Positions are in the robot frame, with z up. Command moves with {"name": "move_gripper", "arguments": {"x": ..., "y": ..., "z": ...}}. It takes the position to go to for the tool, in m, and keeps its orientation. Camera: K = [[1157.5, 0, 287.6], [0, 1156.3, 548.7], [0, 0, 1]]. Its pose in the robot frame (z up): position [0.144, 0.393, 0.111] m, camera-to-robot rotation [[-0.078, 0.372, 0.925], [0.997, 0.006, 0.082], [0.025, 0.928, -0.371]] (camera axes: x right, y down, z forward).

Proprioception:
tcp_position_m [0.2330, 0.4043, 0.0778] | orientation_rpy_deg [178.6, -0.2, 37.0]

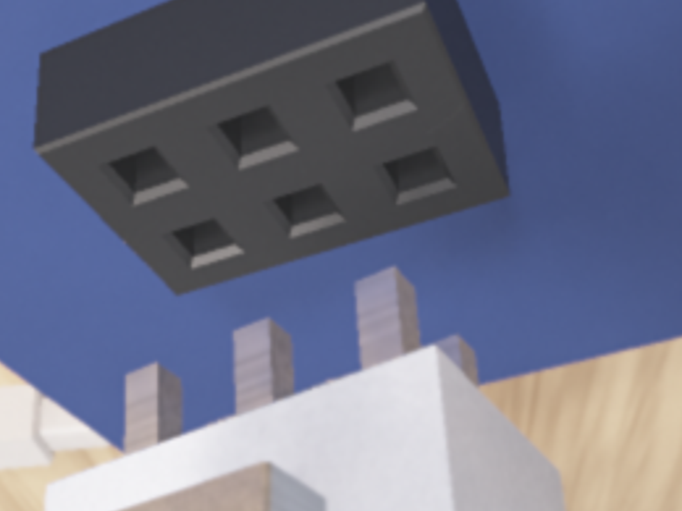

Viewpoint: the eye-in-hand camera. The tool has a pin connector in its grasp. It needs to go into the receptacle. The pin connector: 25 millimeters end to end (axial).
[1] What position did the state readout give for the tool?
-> [0.2330, 0.4043, 0.0778]

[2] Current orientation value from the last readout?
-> [178.6, -0.2, 37.0]

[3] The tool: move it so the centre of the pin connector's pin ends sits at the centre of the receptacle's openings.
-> {"name": "move_gripper", "arguments": {"x": 0.2342, "y": 0.4031, "z": 0.0559}}

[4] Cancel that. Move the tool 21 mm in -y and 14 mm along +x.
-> {"name": "move_gripper", "arguments": {"x": 0.2470, "y": 0.3833, "z": 0.0778}}
